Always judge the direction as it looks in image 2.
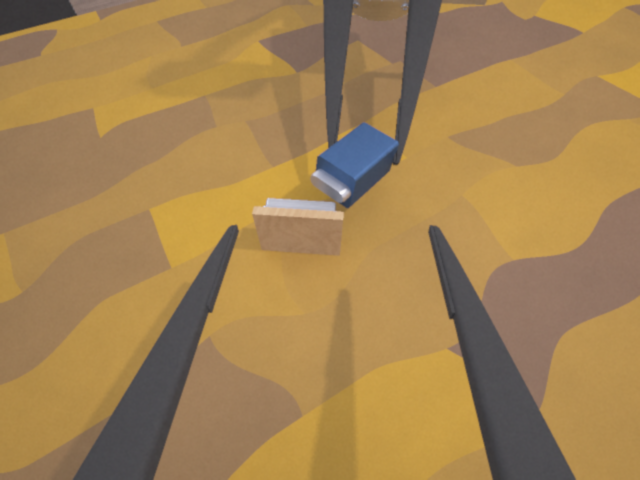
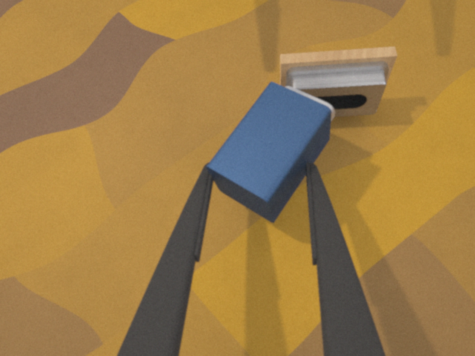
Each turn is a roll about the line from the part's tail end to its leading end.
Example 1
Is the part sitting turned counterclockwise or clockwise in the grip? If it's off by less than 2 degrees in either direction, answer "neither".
Counterclockwise
